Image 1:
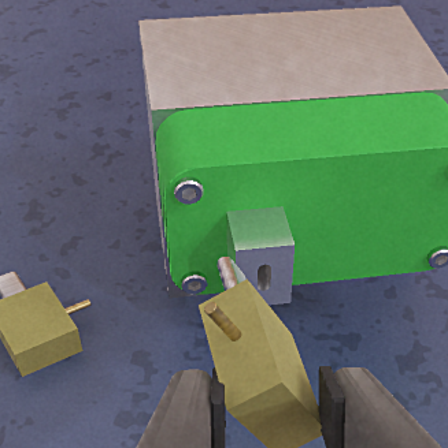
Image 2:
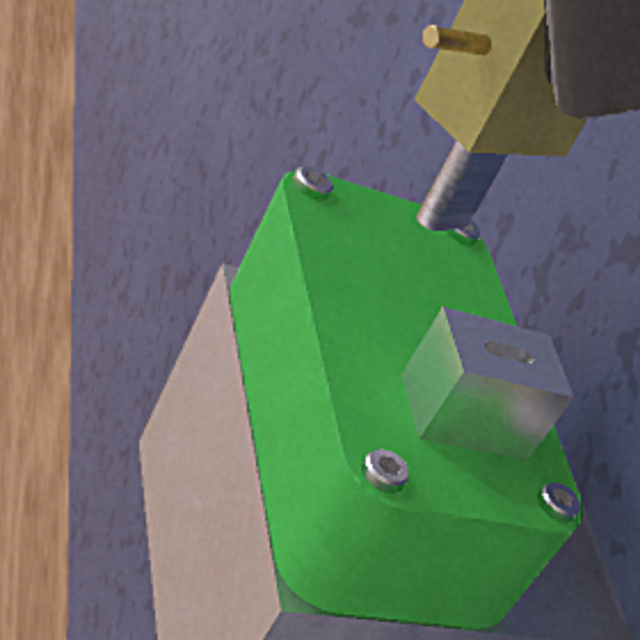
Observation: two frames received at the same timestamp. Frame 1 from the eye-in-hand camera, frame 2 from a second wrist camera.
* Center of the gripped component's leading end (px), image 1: (231, 269)
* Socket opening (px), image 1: (264, 277)
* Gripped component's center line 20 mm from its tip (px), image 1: (258, 354)
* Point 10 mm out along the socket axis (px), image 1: (272, 309)
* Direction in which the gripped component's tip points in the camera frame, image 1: [-0.25, -0.72, 0.65]
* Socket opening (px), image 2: (508, 352)
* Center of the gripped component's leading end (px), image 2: (441, 222)
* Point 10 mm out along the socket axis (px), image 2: (544, 299)
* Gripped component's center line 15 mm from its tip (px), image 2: (504, 109)
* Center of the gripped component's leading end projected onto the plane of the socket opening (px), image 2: (357, 367)
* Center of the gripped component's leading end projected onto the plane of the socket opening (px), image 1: (213, 190)
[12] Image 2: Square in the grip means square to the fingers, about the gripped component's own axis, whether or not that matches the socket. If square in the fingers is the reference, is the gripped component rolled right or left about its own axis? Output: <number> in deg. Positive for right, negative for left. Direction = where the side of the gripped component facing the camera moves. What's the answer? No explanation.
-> 28
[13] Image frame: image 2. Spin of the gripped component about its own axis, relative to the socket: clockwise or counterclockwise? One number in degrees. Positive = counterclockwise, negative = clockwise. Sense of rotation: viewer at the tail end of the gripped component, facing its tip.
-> 28
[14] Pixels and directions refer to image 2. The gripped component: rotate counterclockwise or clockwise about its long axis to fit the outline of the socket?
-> Clockwise
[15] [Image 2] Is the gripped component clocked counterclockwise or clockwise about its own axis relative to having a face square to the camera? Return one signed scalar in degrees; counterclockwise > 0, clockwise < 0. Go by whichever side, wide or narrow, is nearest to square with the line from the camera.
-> -33
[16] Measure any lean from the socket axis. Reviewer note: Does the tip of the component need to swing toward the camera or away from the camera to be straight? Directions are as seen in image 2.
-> The tip needs to swing 4° away from the camera.
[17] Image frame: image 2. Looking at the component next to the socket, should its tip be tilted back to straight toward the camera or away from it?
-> Its tip should be tilted back away from the camera.
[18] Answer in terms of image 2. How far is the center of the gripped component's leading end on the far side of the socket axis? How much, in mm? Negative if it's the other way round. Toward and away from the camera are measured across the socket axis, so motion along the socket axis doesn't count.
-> -22.7
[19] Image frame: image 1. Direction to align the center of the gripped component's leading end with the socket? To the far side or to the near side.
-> Far side
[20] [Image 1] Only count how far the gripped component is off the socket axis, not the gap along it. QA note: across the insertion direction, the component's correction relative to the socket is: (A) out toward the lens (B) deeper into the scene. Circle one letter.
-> B
